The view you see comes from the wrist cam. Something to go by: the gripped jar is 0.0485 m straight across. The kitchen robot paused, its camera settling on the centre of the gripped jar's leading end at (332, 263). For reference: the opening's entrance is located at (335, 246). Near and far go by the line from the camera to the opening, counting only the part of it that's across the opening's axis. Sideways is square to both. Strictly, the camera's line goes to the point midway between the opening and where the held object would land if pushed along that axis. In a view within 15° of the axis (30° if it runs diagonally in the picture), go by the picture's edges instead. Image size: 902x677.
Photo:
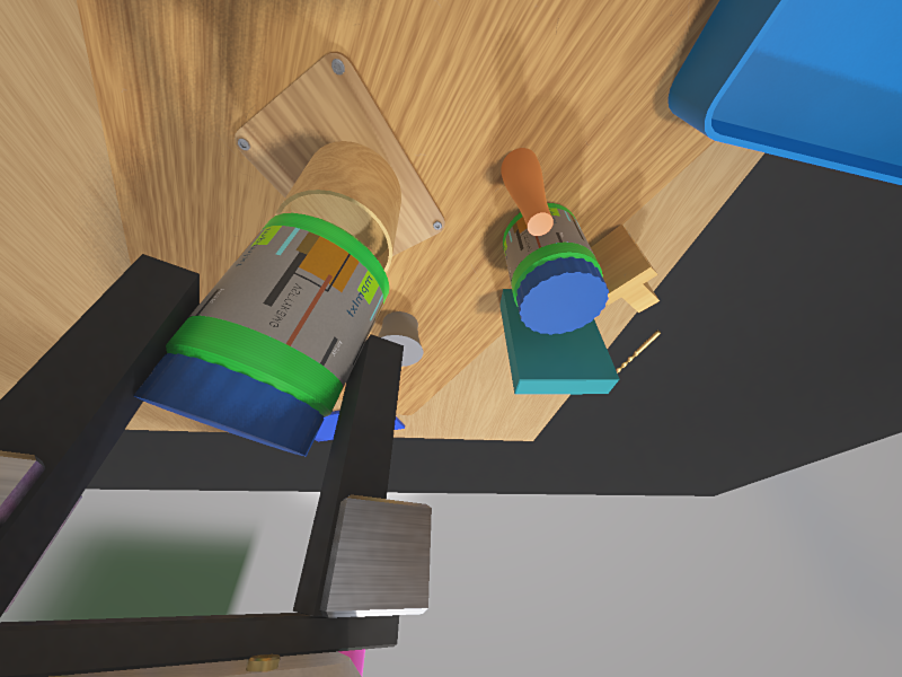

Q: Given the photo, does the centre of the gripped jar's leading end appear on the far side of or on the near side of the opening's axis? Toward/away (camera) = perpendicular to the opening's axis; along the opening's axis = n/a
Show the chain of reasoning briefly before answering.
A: Leading end at (332, 263), opening at (335, 246)
Gap along the axis ≈ 27.9 mm
Pushed straight in, it lands at (346, 224)
Its miss has a component of 24.5 px to the near side
Scale that way ≈ 1.79 px/mm
Offset = 24.5 / 1.79 = 13.7 mm
=> Near side

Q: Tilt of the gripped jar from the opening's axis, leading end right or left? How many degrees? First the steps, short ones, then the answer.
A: Leading end at (332, 263)
50 mm back along its center line: (259, 378)
If it were straight, that would be at (293, 370)
The difference has a component of 30.4 px left
At about 3.72 px/mm, that's 30.4 / 3.72 = 8.2 mm
Its rear end leans asin(8.2 / 50) = 9° that way, so its leading end points right
=> 9° right

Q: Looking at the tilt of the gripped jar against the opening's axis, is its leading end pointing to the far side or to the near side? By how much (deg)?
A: 17° to the near side

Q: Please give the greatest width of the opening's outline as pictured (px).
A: 117

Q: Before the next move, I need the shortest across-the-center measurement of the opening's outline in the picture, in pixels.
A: 85

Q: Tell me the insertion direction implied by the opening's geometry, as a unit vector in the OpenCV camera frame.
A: [-0.02, -0.77, 0.64]

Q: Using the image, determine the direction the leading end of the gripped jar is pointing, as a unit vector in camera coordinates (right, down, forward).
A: [0.28, -0.84, 0.47]

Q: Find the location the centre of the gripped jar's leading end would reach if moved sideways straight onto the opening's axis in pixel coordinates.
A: (320, 285)
